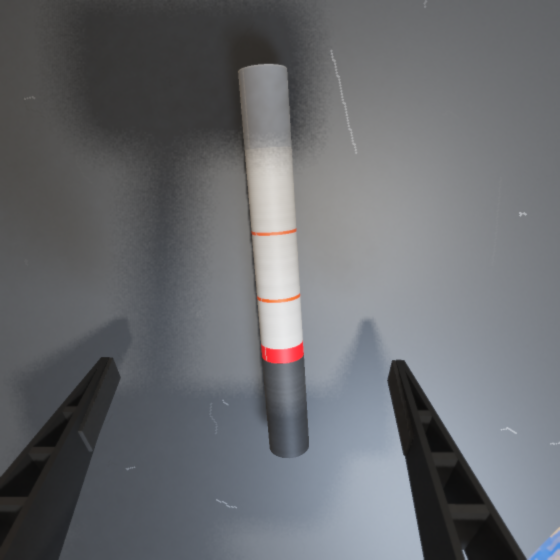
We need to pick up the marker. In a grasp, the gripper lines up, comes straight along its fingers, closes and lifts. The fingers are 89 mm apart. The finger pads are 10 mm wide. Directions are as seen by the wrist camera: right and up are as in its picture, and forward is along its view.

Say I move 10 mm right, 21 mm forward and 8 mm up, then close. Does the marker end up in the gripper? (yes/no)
yes
